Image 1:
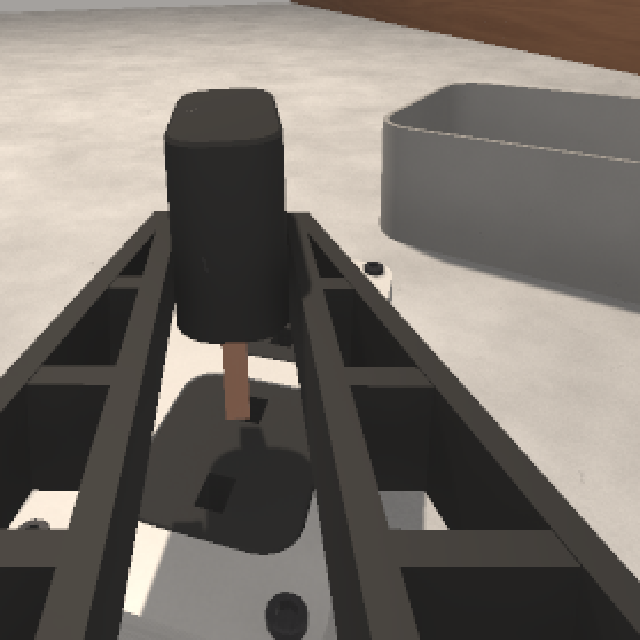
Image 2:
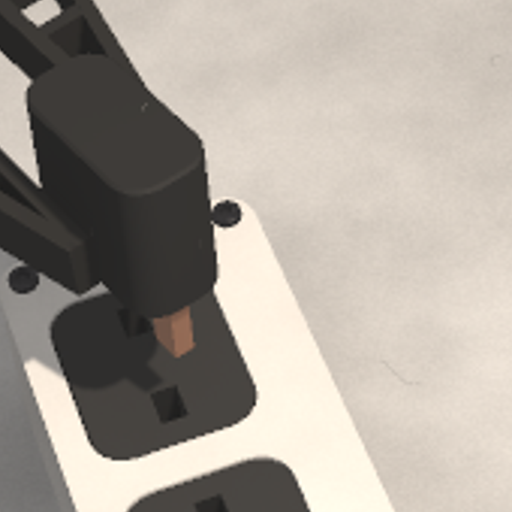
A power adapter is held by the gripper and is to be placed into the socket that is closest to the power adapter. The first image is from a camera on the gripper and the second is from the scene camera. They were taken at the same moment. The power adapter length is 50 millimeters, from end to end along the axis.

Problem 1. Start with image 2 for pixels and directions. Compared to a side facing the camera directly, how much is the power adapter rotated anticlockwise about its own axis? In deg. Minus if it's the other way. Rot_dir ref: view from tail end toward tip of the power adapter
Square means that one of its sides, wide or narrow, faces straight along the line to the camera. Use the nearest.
+29

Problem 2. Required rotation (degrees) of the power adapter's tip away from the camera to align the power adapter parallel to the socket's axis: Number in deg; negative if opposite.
+1

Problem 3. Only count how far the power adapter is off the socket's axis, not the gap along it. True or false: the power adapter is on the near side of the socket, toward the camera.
True

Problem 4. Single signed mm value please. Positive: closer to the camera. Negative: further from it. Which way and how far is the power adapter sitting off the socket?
1.0

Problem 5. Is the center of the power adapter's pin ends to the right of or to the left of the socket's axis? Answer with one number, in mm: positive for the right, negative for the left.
-0.3

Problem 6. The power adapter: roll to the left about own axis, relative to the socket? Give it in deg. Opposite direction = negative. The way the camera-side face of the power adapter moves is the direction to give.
-18

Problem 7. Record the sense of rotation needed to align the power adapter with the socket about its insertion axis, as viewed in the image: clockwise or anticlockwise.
clockwise
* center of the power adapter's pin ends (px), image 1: (237, 367)
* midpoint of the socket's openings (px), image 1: (235, 447)
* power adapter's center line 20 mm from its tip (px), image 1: (232, 269)
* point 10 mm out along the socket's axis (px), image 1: (234, 400)
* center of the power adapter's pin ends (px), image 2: (140, 310)
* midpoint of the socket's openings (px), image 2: (151, 361)
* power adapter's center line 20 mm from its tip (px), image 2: (130, 236)
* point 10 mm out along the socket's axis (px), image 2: (145, 327)
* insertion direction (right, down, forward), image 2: [0.06, 0.74, 0.67]
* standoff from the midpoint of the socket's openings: 16.4 mm
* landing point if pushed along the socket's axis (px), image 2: (150, 366)
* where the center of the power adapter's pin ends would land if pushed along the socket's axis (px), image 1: (239, 444)

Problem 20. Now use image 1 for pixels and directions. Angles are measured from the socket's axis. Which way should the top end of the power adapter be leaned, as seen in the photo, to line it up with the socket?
Right

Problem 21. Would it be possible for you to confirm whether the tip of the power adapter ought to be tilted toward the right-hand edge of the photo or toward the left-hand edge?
It ought to be tilted toward the left-hand edge.
